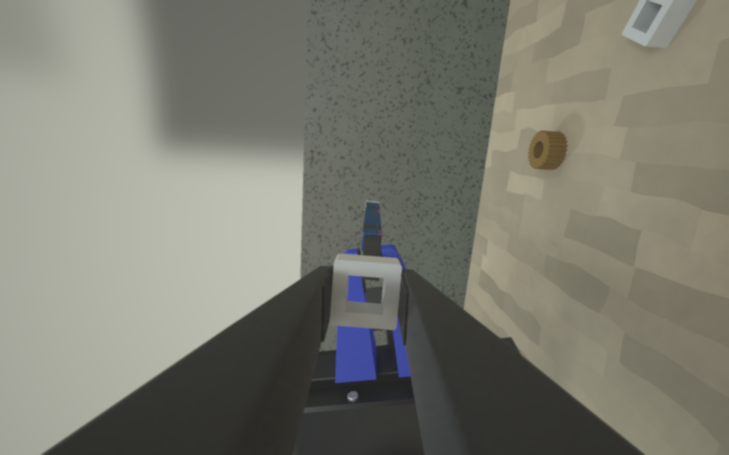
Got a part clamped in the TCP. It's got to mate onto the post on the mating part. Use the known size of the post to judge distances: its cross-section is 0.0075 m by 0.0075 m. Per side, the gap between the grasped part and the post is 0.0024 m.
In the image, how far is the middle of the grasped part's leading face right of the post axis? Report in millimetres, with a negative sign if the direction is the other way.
-1.8
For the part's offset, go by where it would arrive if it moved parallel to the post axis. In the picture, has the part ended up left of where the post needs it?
Yes
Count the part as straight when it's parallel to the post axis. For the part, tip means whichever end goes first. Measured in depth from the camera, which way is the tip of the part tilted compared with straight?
Away from the camera
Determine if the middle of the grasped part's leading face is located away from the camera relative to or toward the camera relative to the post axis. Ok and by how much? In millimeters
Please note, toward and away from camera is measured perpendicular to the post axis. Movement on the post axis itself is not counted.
Toward, 0.3 mm
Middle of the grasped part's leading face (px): (365, 285)
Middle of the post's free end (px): (370, 271)
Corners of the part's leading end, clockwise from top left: (337, 253), (398, 258), (393, 317), (332, 312)
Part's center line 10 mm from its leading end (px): (365, 294)
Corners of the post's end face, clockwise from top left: (362, 261), (381, 263), (379, 281), (360, 279)
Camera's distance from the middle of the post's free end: 14.0 cm
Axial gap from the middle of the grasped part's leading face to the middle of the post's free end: 15.3 mm
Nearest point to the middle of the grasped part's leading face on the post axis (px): (370, 286)
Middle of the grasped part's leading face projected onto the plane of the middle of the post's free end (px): (366, 270)
